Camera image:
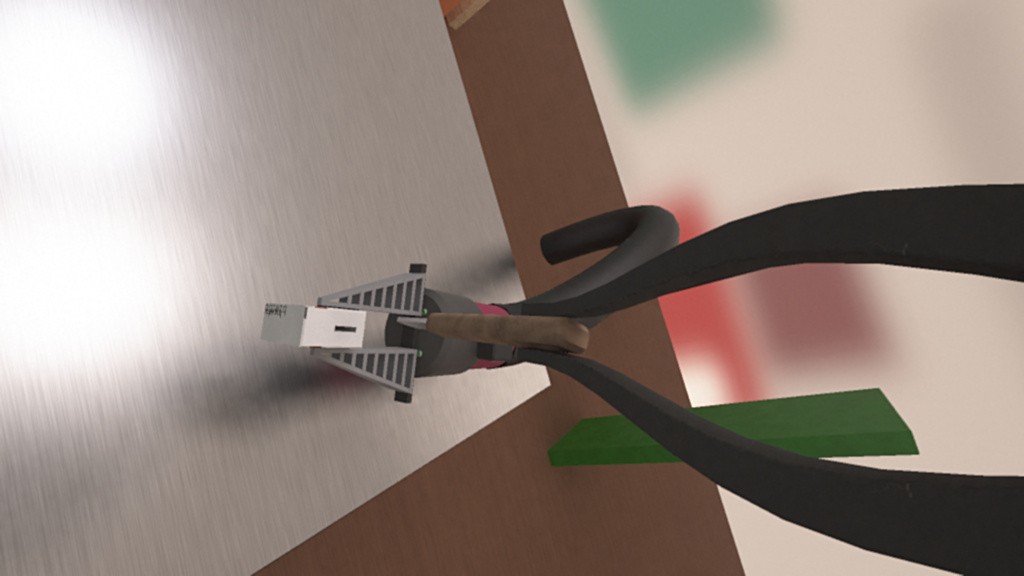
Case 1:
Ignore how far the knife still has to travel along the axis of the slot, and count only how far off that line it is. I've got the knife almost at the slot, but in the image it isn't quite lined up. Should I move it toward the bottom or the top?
bottom
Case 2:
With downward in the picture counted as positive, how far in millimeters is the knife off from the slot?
-7.6 mm
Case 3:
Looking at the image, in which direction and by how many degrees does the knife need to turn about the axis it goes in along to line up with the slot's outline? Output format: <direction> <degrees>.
counterclockwise 14.6
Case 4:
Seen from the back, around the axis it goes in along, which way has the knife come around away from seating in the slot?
Clockwise
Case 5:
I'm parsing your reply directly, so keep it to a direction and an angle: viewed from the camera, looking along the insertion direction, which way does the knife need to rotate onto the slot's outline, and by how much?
counterclockwise 14.6°
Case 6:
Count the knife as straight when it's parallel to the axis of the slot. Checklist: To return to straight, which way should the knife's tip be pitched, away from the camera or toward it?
The tip should be pitched 13.3° toward the camera.
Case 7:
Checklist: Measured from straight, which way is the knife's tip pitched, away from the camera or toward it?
The tip is pitched 13.3° away from the camera.
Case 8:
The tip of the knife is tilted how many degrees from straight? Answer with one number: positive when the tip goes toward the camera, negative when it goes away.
-13.3°
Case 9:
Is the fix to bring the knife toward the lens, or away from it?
Toward the lens, 4.4 mm.
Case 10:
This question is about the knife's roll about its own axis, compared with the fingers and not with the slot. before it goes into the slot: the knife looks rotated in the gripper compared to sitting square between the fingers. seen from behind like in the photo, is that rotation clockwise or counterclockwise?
clockwise
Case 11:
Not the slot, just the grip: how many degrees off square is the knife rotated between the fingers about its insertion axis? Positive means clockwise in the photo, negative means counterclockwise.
14.5°
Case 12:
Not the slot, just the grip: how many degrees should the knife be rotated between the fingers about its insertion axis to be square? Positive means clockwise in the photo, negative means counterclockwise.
-14.5°
